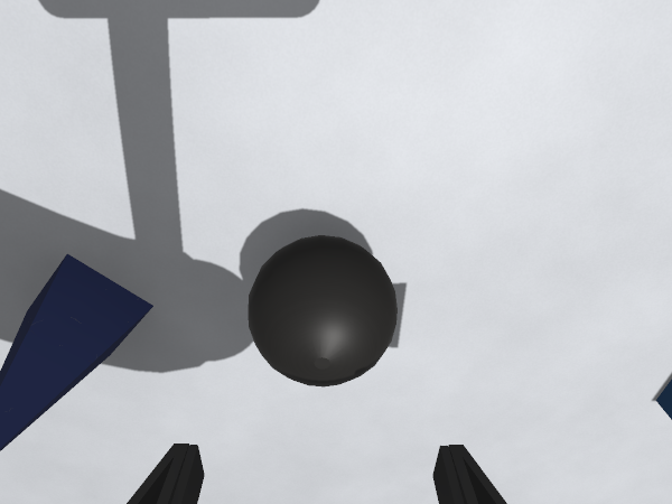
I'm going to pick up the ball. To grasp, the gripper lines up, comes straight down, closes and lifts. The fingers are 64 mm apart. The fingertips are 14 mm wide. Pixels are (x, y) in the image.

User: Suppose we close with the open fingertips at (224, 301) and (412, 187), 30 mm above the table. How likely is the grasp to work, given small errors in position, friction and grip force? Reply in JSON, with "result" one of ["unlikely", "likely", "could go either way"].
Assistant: {"result": "unlikely"}
